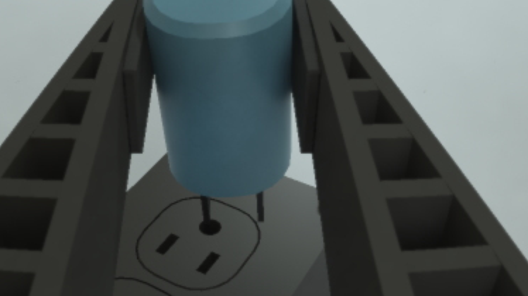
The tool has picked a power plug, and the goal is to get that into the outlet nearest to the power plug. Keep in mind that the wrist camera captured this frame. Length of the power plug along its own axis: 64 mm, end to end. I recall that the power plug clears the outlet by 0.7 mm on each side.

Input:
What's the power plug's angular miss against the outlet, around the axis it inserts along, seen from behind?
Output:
31.3 degrees counterclockwise

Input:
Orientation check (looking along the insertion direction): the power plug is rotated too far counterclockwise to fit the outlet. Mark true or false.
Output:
True

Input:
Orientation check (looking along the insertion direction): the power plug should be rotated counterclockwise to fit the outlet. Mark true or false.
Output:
False

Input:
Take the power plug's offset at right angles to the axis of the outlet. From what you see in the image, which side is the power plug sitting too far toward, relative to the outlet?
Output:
The right

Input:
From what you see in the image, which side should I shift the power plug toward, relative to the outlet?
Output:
The left

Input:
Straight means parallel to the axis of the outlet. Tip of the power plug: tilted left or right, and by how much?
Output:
Right by 2.7°

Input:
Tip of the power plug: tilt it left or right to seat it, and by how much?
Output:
Left by 2.7°

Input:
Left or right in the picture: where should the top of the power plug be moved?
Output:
Right

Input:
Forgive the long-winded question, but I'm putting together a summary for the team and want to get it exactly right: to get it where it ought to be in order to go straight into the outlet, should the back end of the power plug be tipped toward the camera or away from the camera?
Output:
Away

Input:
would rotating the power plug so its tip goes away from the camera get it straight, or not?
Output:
no

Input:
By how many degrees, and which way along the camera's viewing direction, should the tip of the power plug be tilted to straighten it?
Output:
6.8° toward the camera

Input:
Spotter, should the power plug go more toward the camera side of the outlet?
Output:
No
